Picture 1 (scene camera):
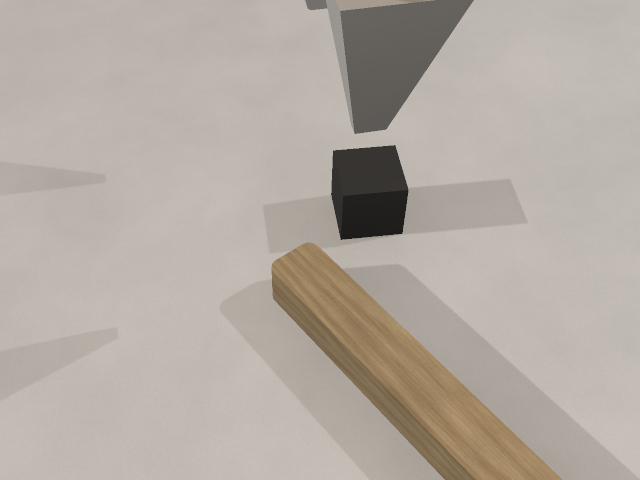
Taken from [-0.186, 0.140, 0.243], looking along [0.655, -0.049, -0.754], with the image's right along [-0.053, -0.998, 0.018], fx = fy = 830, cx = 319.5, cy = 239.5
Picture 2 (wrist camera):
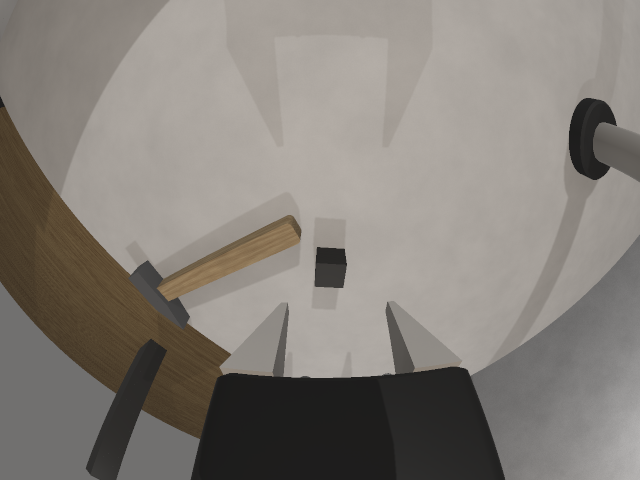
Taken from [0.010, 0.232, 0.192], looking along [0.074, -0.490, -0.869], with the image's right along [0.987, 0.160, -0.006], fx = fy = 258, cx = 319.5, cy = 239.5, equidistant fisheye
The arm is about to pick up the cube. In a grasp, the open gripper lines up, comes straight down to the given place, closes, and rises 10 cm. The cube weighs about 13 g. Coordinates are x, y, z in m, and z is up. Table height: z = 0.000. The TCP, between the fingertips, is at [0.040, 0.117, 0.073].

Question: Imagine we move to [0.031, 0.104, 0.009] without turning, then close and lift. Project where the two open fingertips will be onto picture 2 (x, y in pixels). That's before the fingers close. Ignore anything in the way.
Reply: [284, 265] and [357, 265]

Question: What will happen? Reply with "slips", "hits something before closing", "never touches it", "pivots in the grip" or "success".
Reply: success

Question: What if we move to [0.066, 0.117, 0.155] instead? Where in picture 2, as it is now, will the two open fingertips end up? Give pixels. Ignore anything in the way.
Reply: [329, 435] and [459, 418]

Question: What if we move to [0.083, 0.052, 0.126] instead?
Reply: [336, 424] and [421, 415]

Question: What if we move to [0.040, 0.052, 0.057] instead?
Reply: [284, 346] and [358, 346]

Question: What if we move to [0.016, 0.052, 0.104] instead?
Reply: [247, 388] and [332, 392]

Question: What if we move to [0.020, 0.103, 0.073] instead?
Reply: [257, 317] and [351, 318]

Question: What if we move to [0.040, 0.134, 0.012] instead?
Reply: [298, 238] and [377, 238]

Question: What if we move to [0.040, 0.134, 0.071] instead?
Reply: [291, 285] and [393, 284]

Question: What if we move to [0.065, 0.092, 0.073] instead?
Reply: [320, 335] and [406, 332]
